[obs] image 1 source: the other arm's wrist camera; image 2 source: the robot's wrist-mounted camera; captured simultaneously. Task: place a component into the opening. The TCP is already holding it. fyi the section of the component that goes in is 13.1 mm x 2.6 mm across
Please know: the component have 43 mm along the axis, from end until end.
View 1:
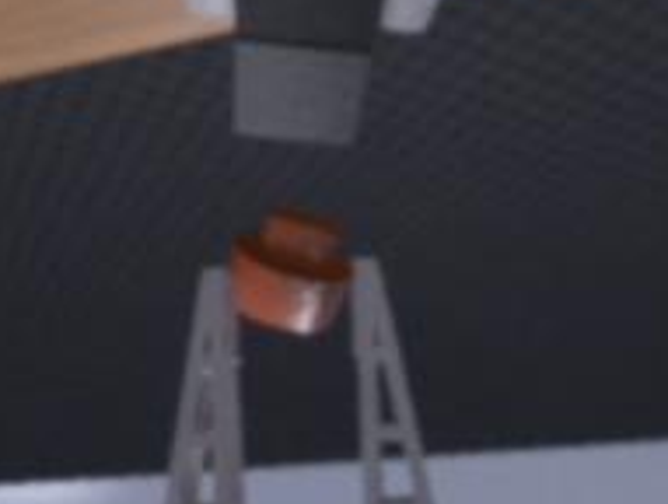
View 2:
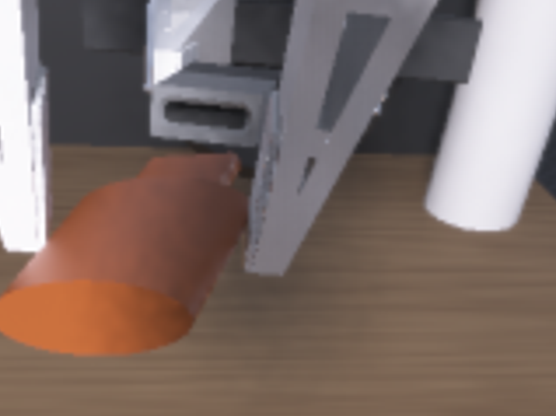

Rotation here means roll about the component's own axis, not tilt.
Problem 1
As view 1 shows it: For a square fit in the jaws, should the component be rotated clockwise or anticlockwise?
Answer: Anticlockwise

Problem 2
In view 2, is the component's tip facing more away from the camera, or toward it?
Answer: Away
